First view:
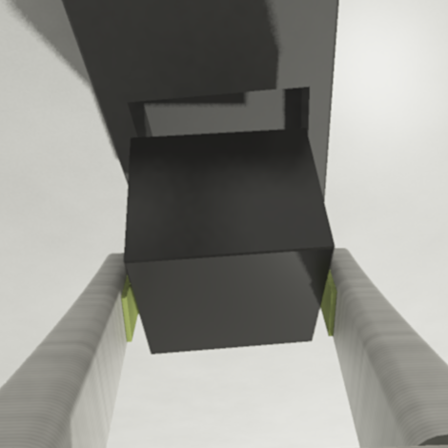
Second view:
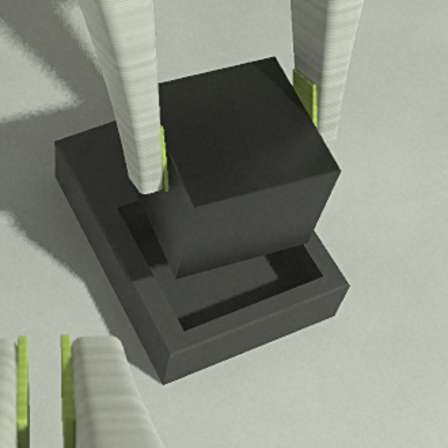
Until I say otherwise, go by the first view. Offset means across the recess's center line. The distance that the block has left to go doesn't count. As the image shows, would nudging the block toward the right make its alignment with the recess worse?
No
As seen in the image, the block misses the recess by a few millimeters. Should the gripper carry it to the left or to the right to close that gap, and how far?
To the right, 2 mm
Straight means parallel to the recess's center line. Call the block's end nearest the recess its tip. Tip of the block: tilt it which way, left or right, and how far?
2.6° to the right
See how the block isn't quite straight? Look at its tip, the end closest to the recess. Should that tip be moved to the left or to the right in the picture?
Right
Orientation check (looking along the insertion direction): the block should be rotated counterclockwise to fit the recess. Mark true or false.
True
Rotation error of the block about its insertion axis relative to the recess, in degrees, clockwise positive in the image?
+4.6
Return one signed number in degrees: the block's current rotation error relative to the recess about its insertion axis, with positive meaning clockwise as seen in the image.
4.6
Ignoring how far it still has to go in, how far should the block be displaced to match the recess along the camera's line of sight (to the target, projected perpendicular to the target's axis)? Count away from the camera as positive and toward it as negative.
+4 mm
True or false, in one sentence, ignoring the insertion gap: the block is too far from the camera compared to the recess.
False, it is not too far from the camera.
